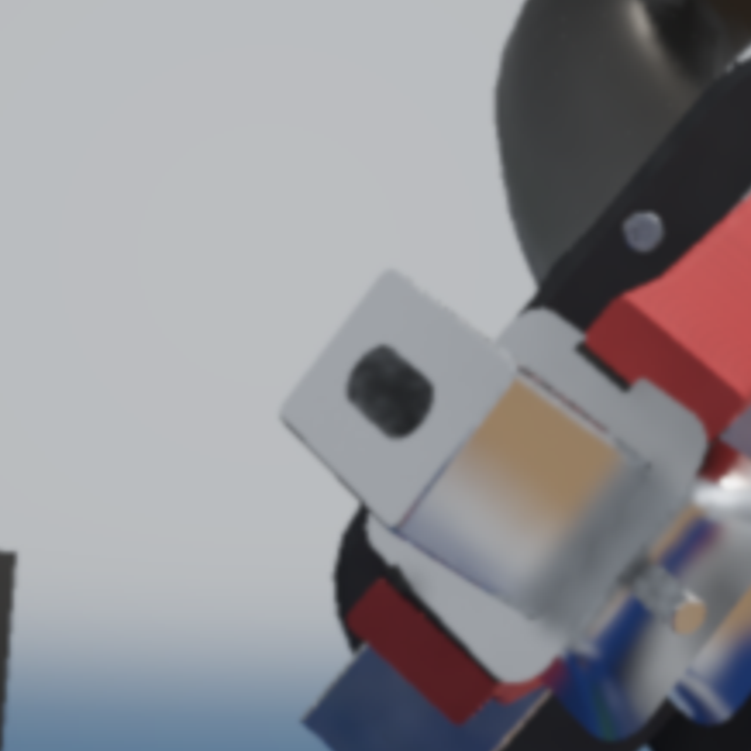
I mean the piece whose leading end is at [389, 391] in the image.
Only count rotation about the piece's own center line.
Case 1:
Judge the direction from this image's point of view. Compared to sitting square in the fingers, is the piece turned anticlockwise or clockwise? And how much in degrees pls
anticlockwise, 8 degrees
